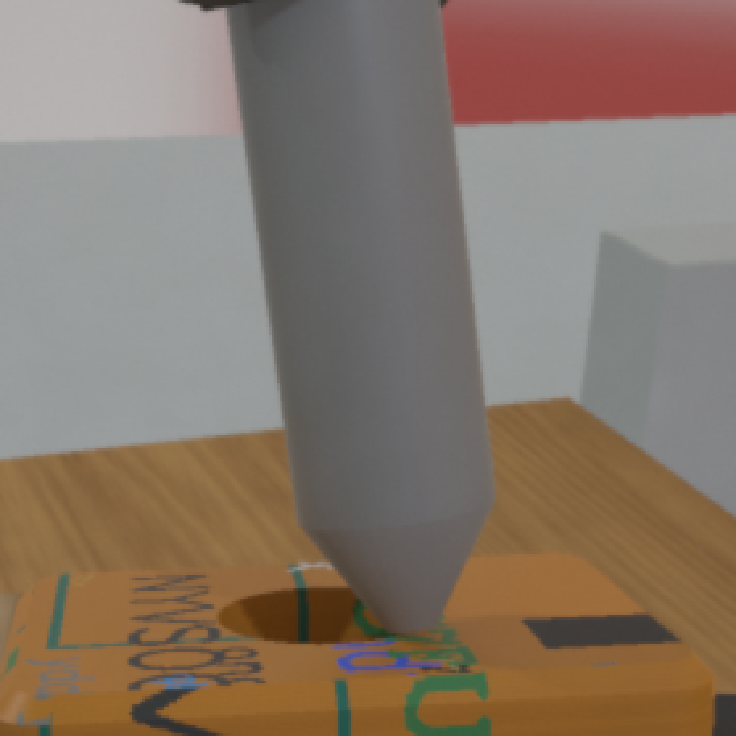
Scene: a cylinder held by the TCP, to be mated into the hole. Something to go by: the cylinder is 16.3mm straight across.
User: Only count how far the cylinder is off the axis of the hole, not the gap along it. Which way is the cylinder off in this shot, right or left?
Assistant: It's off to the right.

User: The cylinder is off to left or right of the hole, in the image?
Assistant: Right

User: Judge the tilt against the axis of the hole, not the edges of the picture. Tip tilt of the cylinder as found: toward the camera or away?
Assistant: As found, the tip is tilted 3° toward the camera.

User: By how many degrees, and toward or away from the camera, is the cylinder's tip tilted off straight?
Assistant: 3 degrees, toward the camera.

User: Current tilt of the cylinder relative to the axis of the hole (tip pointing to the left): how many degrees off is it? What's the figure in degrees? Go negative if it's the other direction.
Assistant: -7

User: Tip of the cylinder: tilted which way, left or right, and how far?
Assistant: 7° to the right

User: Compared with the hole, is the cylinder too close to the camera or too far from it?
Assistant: Too close

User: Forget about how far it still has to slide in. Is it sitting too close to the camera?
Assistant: Yes

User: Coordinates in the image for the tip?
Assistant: (411, 626)

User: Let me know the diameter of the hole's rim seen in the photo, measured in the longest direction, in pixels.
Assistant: 216

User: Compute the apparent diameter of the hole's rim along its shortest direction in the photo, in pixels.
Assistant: 57

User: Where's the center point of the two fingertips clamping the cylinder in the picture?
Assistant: (321, 6)

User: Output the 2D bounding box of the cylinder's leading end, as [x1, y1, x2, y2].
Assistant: [385, 620, 437, 633]

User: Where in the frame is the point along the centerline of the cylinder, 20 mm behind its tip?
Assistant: (380, 384)

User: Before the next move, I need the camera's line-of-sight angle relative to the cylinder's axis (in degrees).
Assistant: 77

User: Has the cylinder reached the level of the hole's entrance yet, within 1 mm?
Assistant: Yes

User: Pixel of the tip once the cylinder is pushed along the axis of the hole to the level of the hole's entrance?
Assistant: (411, 634)
